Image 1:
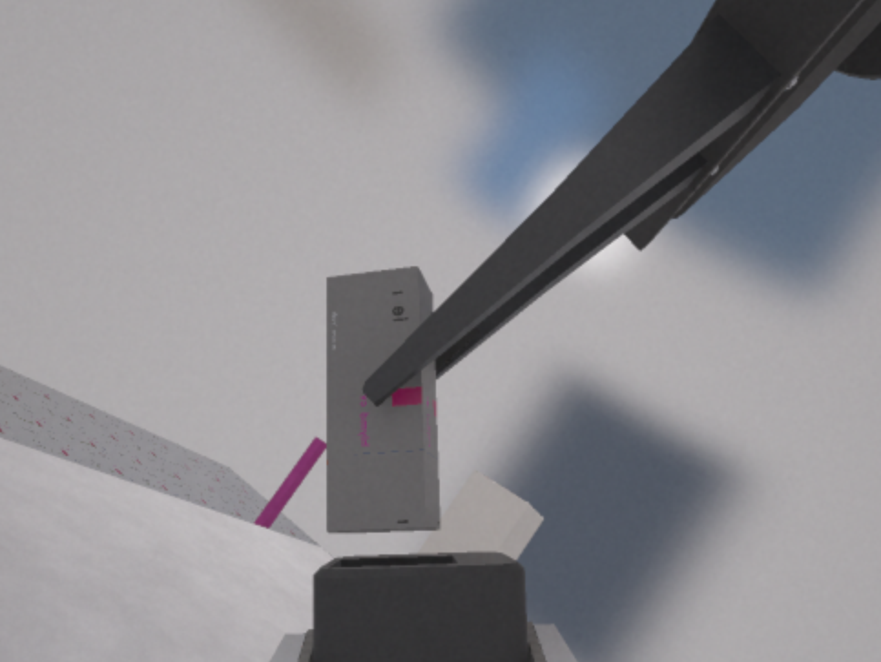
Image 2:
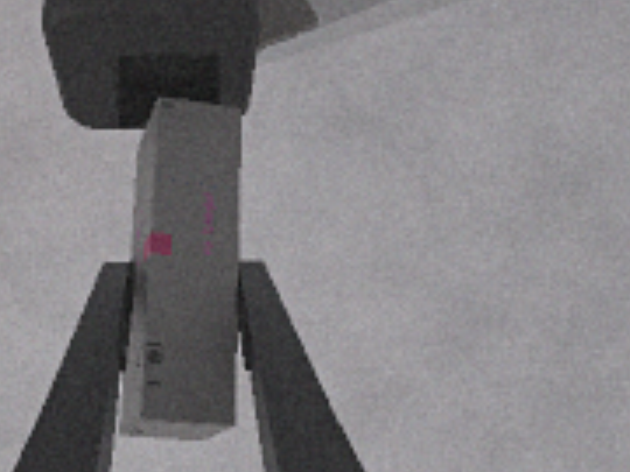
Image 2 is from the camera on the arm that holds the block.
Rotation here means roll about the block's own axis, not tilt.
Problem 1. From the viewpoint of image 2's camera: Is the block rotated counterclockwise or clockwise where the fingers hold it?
clockwise
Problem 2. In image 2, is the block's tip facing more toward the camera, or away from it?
away
